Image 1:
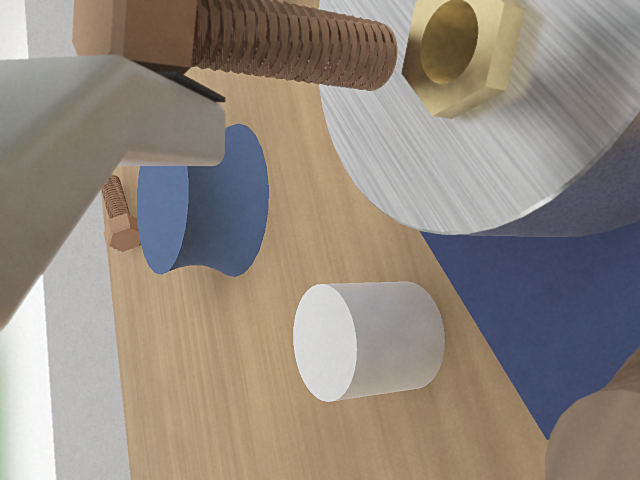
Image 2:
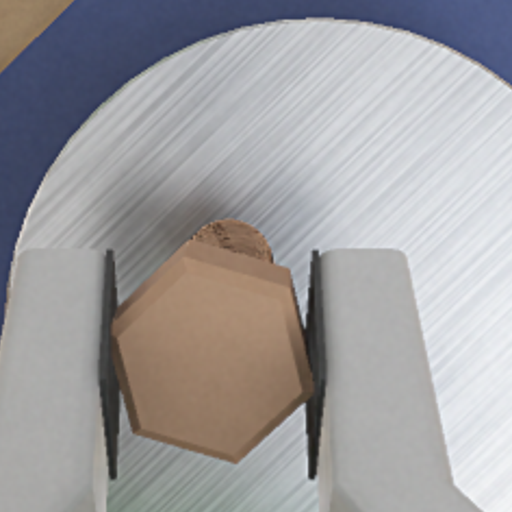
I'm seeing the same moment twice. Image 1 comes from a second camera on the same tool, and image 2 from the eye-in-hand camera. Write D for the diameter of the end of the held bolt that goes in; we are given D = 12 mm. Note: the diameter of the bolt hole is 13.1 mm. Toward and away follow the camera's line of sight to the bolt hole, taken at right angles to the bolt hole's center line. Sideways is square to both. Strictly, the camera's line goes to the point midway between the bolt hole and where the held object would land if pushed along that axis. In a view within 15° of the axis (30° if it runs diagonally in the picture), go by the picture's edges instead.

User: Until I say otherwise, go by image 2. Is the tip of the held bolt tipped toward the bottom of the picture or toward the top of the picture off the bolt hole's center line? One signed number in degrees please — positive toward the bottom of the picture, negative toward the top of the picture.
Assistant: -4
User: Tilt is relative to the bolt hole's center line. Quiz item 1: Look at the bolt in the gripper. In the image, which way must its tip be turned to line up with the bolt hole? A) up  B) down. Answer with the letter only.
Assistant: B
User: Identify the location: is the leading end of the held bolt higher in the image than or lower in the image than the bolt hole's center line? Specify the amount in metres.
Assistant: 0.015 m higher
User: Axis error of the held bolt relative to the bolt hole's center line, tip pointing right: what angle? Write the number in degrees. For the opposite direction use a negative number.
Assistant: 3
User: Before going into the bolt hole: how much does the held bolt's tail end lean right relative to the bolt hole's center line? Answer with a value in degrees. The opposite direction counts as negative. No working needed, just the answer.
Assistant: -3
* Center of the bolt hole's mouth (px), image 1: (447, 41)
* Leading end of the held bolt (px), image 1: (376, 57)
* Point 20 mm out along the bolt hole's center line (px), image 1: (344, 17)
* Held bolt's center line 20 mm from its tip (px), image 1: (281, 41)
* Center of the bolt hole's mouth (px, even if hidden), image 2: (226, 370)
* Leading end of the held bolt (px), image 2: (229, 261)
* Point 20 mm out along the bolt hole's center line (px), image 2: (228, 404)
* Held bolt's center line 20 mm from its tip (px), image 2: (222, 295)
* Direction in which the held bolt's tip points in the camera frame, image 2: [0.05, -0.16, 0.99]
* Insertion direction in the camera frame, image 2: [0.00, -0.09, 1.00]
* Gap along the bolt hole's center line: 0.003 m
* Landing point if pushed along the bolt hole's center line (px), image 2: (229, 259)
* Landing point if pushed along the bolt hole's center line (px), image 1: (388, 59)
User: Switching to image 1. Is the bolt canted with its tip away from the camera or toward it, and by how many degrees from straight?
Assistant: Tip away from the camera, 5°
